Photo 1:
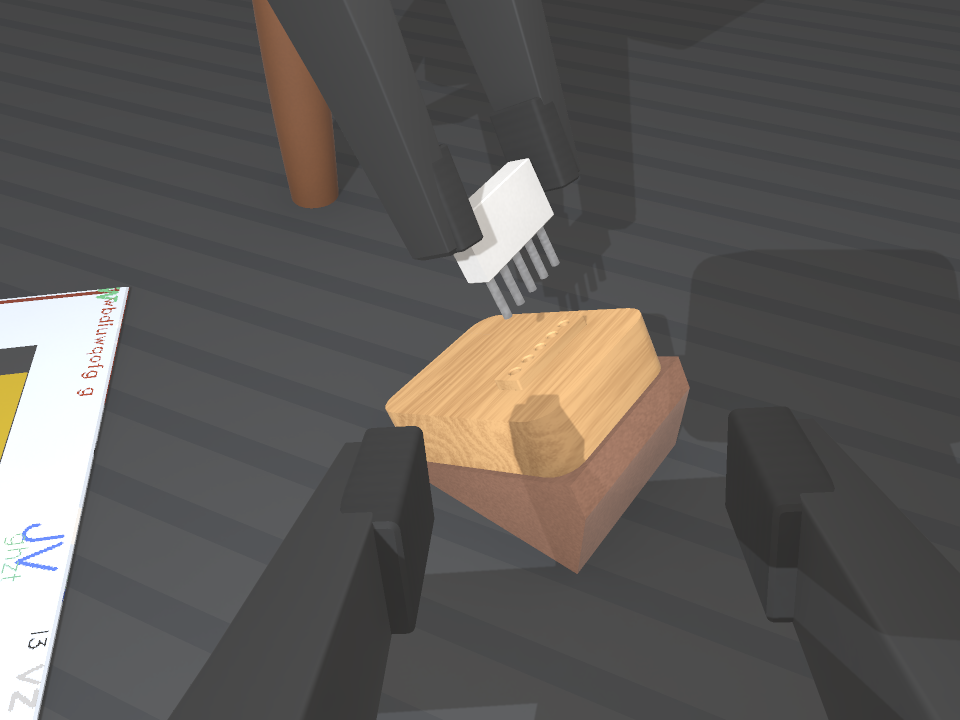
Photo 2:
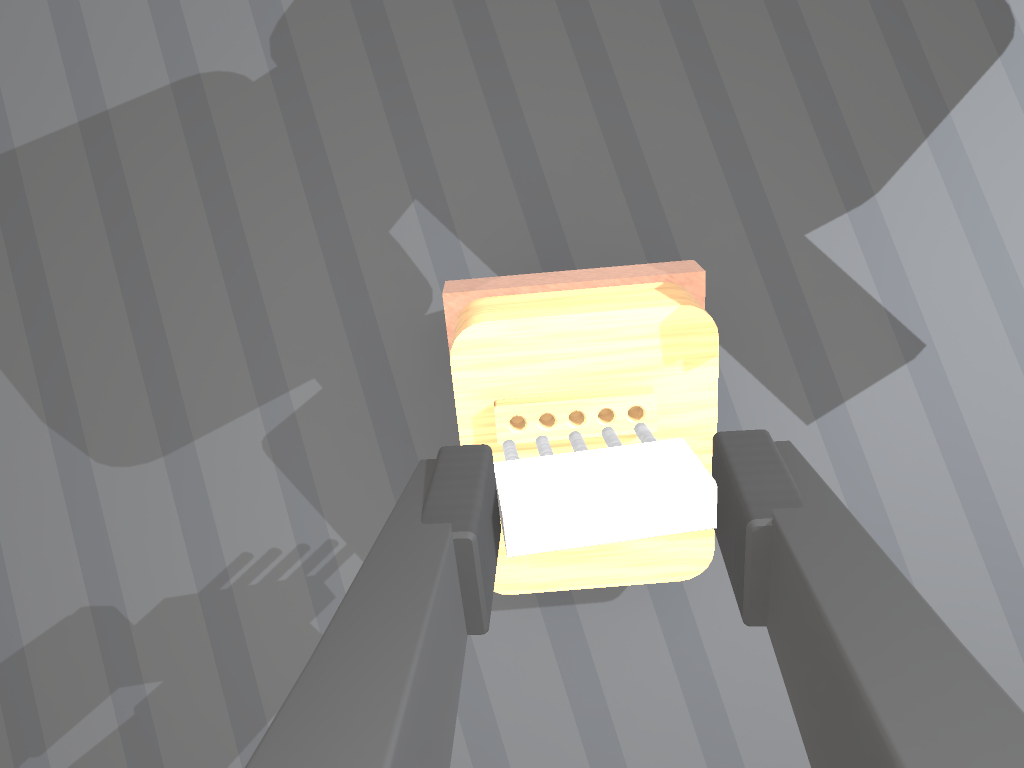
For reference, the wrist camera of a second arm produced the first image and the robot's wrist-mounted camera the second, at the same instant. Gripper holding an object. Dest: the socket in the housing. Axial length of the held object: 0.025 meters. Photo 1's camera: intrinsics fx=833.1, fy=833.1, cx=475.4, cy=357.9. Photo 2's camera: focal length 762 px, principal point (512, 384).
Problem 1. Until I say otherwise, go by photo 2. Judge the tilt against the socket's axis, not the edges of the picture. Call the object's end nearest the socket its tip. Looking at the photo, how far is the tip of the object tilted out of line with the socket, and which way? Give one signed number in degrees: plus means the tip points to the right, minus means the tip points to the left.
-5°

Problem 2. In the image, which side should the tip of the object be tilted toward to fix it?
Right

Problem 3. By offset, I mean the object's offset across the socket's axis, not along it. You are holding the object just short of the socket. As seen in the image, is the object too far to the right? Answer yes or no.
No

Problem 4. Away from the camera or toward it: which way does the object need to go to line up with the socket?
away

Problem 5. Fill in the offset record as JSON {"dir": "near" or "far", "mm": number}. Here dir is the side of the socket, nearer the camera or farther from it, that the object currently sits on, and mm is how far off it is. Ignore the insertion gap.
{"dir": "near", "mm": 4}

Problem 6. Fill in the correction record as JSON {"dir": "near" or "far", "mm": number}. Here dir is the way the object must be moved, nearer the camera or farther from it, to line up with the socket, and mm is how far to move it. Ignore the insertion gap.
{"dir": "far", "mm": 4}
